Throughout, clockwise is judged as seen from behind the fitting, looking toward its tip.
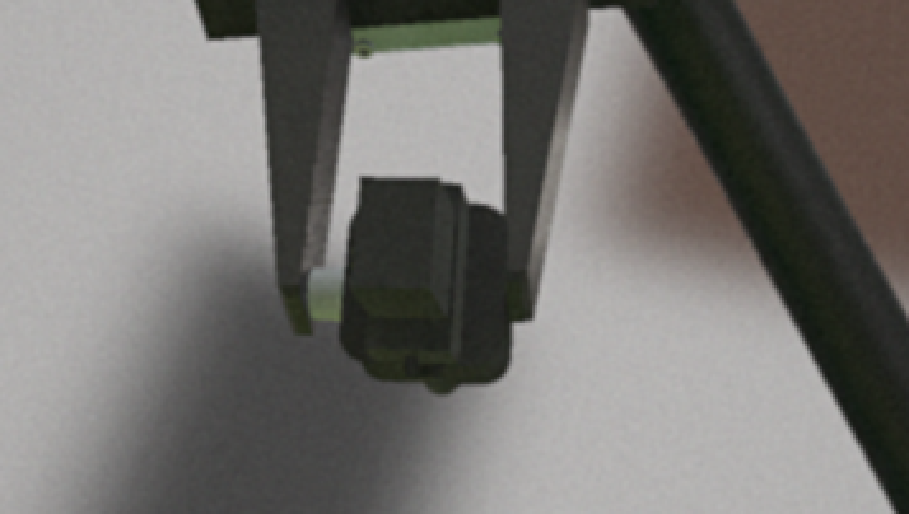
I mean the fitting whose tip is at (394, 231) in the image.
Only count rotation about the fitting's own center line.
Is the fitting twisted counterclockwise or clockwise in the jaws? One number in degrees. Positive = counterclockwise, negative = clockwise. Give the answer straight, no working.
+6
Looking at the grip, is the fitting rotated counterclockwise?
Yes
